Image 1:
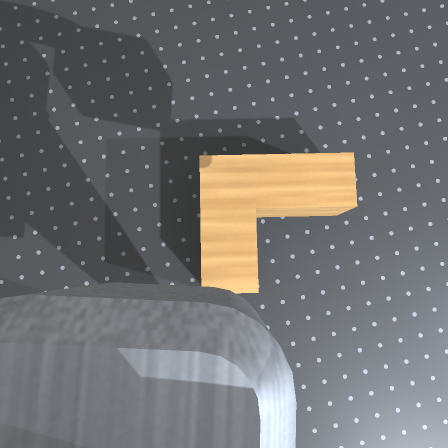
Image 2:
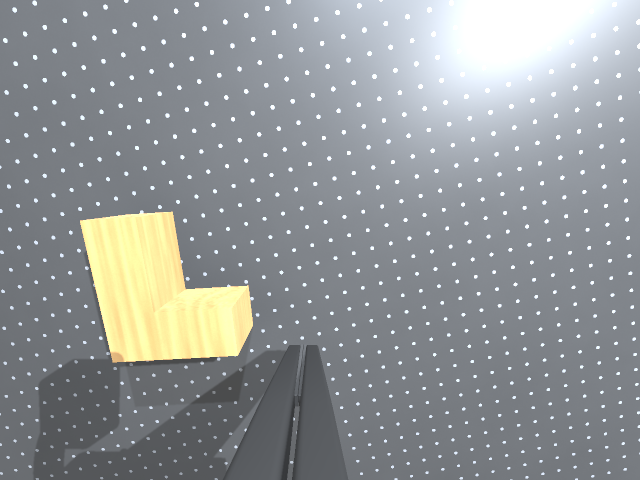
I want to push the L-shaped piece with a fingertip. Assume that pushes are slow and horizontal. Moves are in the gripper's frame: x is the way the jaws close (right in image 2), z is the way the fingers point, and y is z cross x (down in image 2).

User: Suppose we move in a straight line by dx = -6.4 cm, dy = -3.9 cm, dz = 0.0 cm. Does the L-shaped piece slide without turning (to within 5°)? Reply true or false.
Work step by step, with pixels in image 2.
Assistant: The push goes from (303, 348) to (193, 287).
In image 2, it goes mostly left.
The center of mass is at (167, 295). Projected to the push's height, it's at (161, 299).
The push's line passes above the center of mass.
Pushing left, above the center of mass, turns it counterclockwise.
Answer: false
